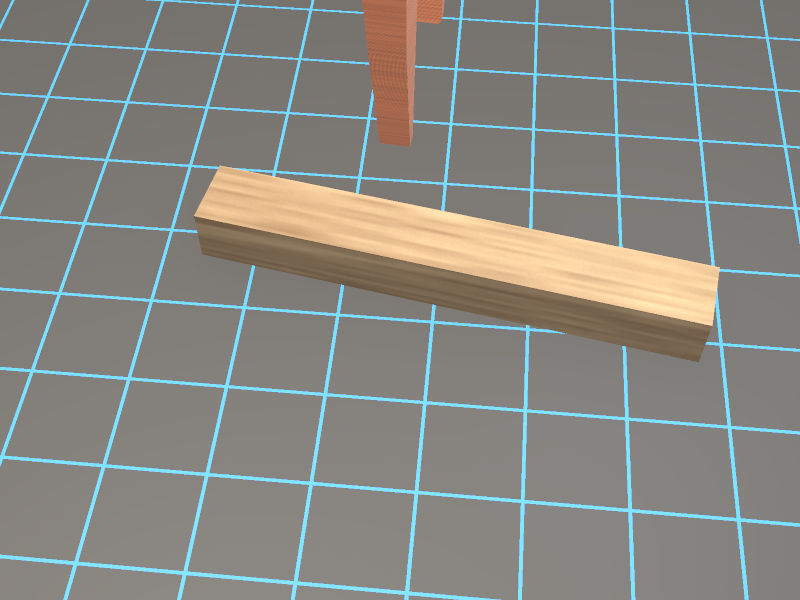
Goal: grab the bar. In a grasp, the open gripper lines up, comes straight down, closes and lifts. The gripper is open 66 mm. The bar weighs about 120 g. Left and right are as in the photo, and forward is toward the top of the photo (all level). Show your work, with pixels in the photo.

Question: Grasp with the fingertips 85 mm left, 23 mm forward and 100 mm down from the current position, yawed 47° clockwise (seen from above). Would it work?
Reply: Open fingertips: [161, 238] and [289, 182]
Their height above the table: 12 mm
Way in: clear.
The fingers overlap it by 14 mm from their tips.
They meet a corner or a slope.
That's too steep for friction to hold.
Answer: No
